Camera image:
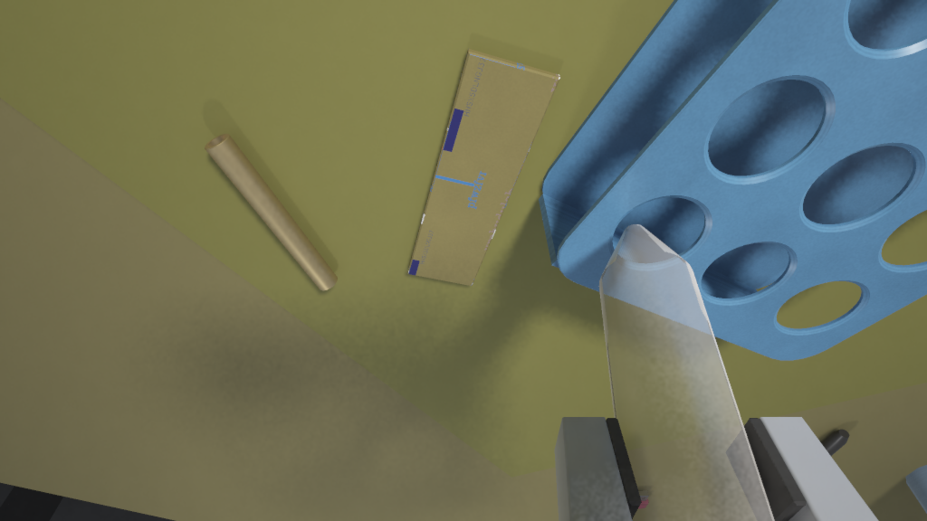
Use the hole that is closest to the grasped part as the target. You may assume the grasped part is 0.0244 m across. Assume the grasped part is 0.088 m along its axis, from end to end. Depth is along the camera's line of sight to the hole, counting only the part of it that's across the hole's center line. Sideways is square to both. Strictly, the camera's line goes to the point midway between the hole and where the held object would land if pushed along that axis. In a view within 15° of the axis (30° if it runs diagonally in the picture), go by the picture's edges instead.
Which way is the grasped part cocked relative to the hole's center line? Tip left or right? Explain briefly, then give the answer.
Tip at (634, 231)
50 mm back along its center line: (664, 371)
If it were straight, that would be at (692, 372)
The difference has a component of 25.4 px left
At about 4.63 px/mm, that's 25.4 / 4.63 = 5.5 mm
Its rear end leans asin(5.5 / 50) = 6° that way, so its tip points right
Answer: right

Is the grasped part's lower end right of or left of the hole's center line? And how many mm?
6.1 mm left

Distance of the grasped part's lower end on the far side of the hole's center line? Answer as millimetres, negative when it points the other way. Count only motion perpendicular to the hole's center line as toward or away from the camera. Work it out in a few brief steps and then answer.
Tip at (634, 231), hole at (659, 236)
Gap along the axis ≈ 0.5 mm
Pushed straight in, it lands at (633, 230)
Its miss has a component of 14.5 px towards the camera
Scale that way ≈ 2.29 px/mm
Offset = 14.5 / 2.29 = 6.3 mm
Answer: -6.3

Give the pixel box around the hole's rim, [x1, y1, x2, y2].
[613, 199, 706, 267]

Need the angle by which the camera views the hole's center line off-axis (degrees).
46

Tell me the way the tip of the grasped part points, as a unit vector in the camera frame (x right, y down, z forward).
[0.13, -0.69, 0.71]
